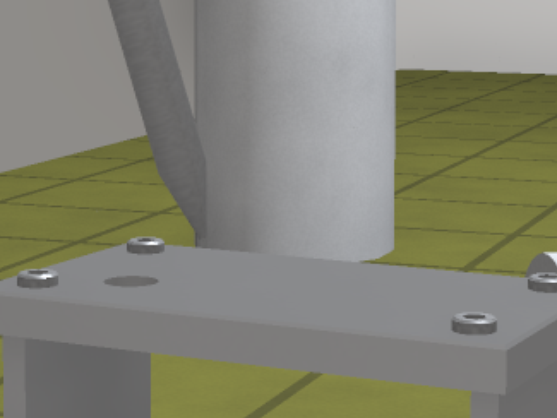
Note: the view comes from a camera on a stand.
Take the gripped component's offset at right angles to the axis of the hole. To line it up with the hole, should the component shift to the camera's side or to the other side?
the other side
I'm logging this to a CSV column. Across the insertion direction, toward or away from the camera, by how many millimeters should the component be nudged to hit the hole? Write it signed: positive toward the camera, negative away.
-2.8
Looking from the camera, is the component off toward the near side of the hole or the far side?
Near side
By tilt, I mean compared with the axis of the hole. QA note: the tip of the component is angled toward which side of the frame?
Right
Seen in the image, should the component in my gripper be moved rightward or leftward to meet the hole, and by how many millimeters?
Leftward, 8.2 mm
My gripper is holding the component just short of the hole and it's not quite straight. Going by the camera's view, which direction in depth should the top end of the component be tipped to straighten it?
Toward the camera
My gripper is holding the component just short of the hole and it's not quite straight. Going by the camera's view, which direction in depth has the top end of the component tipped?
Away from the camera
